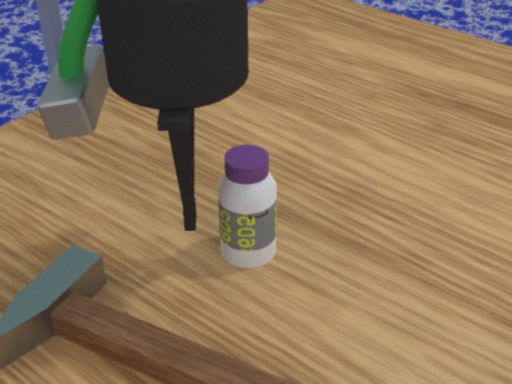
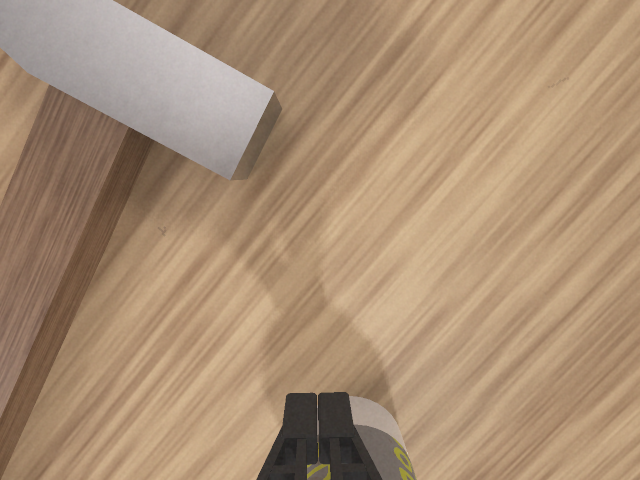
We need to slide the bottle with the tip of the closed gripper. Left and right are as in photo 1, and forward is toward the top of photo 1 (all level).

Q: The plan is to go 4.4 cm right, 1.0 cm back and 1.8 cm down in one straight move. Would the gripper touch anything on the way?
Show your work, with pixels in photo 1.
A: Path of the gripper's tip: (190, 223) to (258, 254)
Height above the table: 3.2 cm to 1.3 cm
After 1.8 cm, a finger hits the bottle at (218, 189).
Answer: Yes
